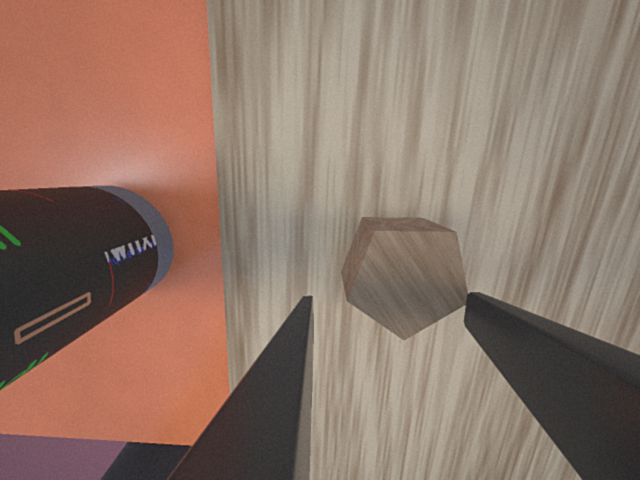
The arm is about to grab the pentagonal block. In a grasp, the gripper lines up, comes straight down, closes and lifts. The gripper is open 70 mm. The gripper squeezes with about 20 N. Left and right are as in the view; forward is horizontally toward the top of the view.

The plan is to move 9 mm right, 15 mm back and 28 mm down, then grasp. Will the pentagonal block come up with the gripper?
No

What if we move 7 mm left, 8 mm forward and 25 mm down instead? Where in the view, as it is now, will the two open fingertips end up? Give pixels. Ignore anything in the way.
(302, 275) and (430, 272)

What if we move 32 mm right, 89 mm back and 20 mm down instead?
(365, 421) and (477, 419)

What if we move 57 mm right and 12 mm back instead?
(432, 334) and (581, 331)
